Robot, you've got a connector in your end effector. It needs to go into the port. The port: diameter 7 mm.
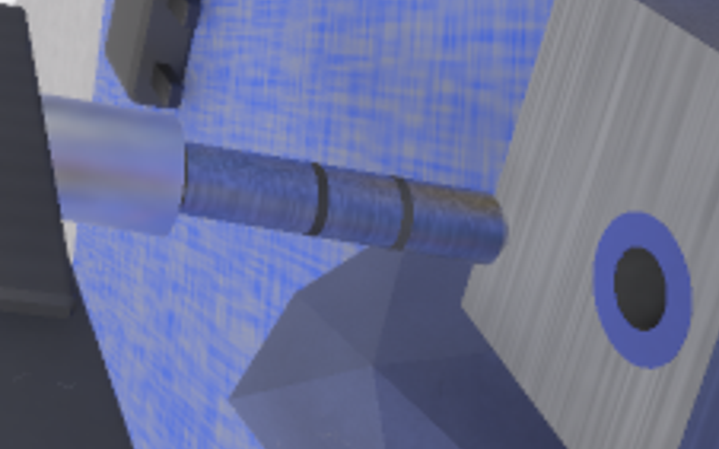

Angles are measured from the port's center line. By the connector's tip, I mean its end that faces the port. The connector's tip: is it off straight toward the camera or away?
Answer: Toward, by 2°.
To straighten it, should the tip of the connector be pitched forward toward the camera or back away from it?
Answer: The tip should be pitched back away from the camera.
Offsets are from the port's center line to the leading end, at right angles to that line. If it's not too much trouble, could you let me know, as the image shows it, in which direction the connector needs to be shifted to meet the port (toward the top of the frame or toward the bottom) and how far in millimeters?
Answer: Toward the bottom of the frame, 2.9 mm
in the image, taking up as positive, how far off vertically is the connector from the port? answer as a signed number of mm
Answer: +2.9 mm
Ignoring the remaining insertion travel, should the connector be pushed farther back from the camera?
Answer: No.
